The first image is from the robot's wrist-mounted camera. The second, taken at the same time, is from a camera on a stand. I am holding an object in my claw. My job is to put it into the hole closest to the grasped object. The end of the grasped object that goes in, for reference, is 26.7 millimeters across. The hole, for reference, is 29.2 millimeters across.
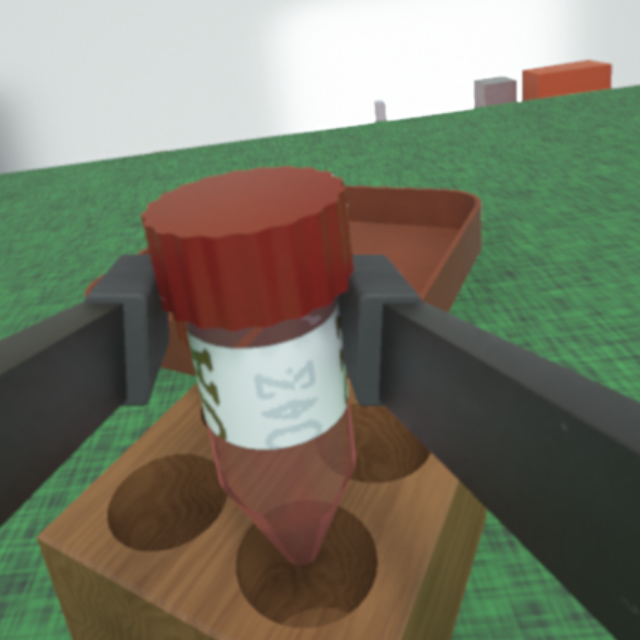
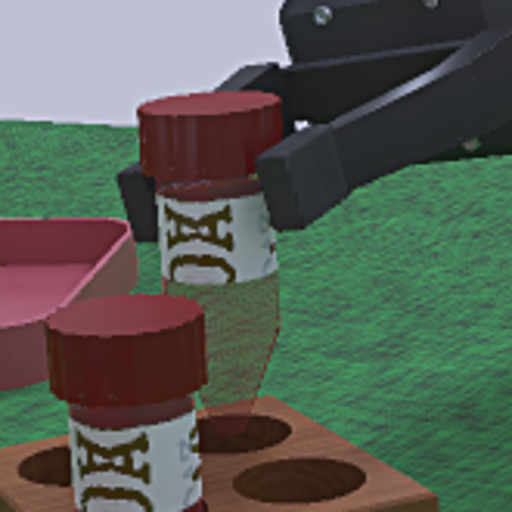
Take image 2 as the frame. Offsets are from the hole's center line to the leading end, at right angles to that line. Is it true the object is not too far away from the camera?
Yes
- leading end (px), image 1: [301, 550]
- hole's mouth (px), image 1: [305, 557]
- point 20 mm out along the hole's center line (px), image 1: [293, 480]
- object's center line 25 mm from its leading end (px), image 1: [285, 453]
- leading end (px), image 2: [230, 429]
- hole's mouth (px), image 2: [229, 433]
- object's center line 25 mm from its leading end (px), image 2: [223, 325]
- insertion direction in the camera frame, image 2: [0.08, 0.99, 0.08]
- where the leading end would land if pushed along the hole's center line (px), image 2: [230, 434]
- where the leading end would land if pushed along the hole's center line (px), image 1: [302, 555]
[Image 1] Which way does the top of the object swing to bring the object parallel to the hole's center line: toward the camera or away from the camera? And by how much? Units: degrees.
0°
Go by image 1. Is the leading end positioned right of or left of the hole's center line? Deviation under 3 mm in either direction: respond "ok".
ok
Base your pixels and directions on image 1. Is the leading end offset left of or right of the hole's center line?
left
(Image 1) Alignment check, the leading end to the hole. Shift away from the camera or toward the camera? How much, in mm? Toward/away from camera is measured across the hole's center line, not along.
0.6 mm toward
